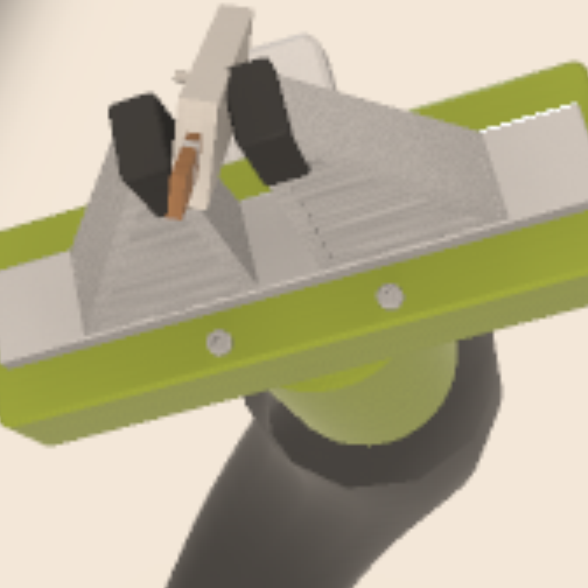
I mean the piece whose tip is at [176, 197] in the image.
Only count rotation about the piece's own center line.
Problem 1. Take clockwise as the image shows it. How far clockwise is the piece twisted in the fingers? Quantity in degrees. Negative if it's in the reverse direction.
25

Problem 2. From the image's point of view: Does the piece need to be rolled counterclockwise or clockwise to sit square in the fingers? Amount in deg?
Counterclockwise, 25°

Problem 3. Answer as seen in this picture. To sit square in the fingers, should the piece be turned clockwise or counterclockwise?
Counterclockwise

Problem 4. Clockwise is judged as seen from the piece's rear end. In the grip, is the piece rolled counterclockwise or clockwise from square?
Counterclockwise

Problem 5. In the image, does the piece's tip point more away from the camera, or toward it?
Toward
